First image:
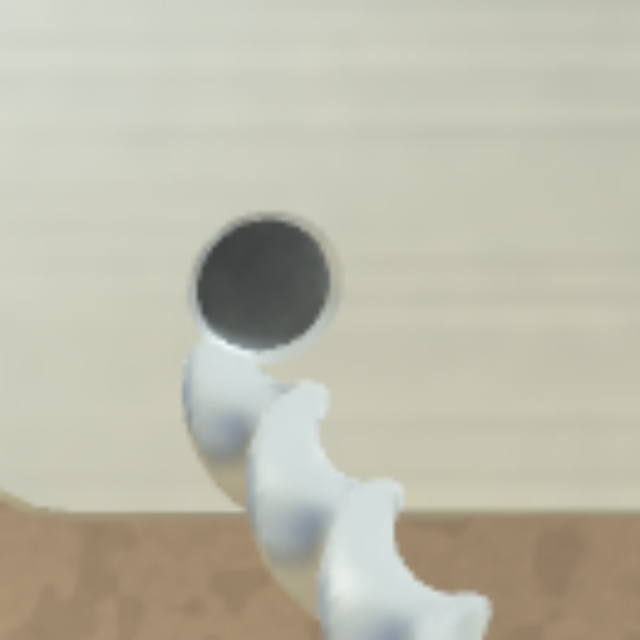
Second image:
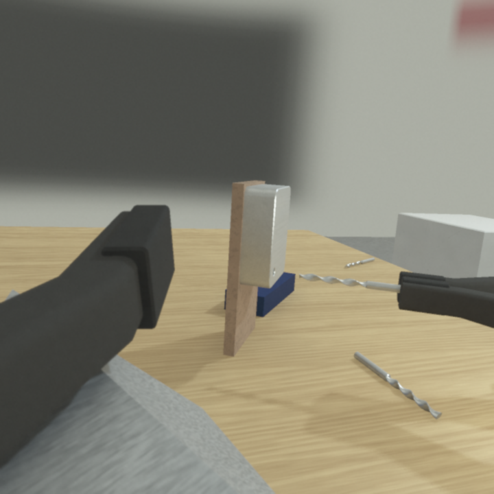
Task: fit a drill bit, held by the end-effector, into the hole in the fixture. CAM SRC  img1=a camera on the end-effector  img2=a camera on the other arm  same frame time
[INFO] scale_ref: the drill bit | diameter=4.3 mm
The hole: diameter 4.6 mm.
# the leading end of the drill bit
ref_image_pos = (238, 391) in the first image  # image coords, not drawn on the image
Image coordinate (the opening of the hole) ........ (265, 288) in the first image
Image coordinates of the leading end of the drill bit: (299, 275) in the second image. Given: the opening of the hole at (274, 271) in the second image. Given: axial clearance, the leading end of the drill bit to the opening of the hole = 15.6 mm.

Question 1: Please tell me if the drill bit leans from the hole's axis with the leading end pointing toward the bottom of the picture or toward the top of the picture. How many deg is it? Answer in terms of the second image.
0°
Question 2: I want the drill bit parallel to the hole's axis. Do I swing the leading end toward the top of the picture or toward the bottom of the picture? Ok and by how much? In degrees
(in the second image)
0°
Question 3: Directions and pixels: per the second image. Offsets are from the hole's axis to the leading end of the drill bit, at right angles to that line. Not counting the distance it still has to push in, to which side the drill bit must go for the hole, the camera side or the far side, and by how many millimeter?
To the far side, 3.7 mm.
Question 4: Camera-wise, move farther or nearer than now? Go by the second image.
Farther
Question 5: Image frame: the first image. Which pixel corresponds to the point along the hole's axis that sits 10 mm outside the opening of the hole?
(322, 360)
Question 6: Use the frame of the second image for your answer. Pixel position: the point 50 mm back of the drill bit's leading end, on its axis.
(390, 287)
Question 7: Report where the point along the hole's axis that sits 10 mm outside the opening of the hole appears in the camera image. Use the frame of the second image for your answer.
(290, 273)
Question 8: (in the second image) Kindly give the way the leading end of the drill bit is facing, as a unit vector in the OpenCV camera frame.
[-0.96, -0.11, 0.25]
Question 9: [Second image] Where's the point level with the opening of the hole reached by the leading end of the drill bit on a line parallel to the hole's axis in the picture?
(272, 272)
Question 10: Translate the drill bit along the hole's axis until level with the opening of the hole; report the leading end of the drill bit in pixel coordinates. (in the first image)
(158, 275)
